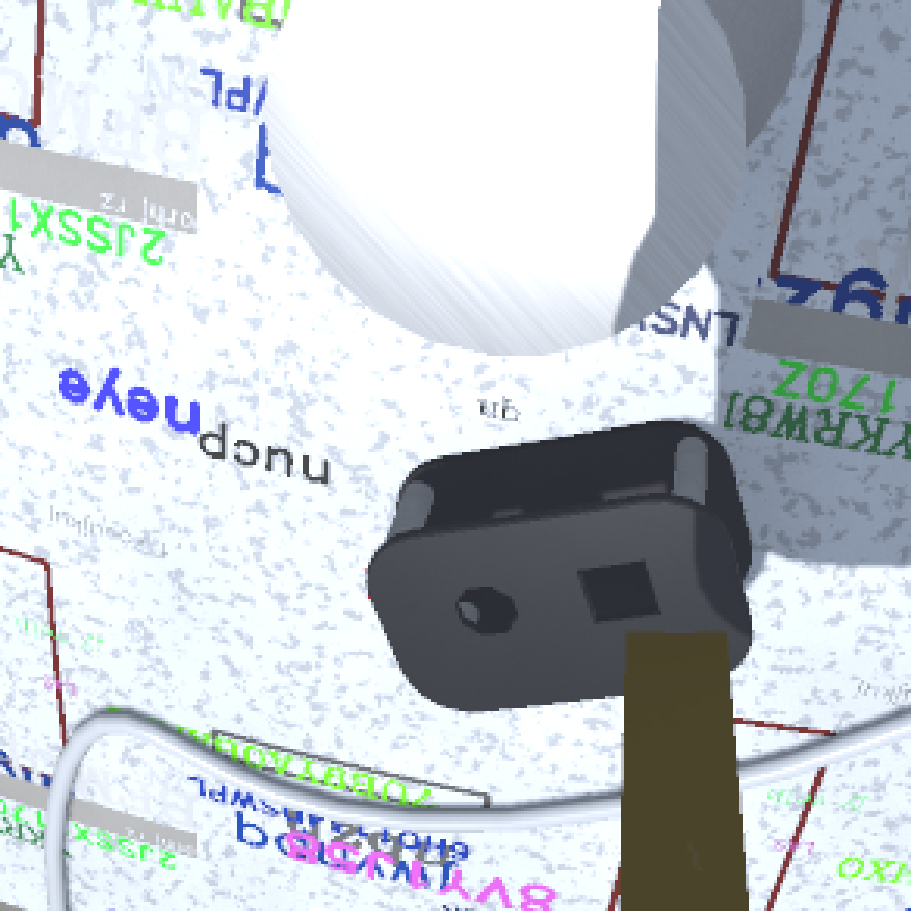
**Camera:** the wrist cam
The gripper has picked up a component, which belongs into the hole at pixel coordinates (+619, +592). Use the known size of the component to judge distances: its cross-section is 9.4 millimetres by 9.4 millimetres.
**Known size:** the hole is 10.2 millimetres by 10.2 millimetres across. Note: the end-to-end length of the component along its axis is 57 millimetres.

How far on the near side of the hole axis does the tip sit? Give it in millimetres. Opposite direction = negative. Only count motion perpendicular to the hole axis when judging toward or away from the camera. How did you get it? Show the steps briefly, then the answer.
Tip at (675, 668), hole at (619, 592)
Gap along the axis ≈ 63.0 mm
Pushed straight in, it lands at (695, 369)
Its miss has a component of 230.4 px to the near side
Scale that way ≈ 5.79 px/mm
Offset = 230.4 / 5.79 = 39.8 mm
So: +39.8
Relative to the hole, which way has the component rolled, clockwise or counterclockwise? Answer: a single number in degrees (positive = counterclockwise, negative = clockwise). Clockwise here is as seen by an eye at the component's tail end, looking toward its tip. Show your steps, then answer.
Across its tip, its midline runs from (630, 667) to (720, 667)
Matched to the hole, that would run from (632, 676) to (719, 659)
So it's rolled about 14° clockwise
So: -14
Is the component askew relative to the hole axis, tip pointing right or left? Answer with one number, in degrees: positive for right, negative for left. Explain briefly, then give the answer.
Tip at (675, 668)
30 mm back along its center line: (682, 902)
If it were straight, that would be at (659, 907)
The difference has a component of 21.4 px right
At about 12.93 px/mm, that's 21.4 / 12.93 = 1.7 mm
Its tail end leans asin(1.7 / 30) = 3° that way, so its tip points left
So: -3
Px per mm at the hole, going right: 6.6
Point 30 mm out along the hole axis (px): (601, 725)
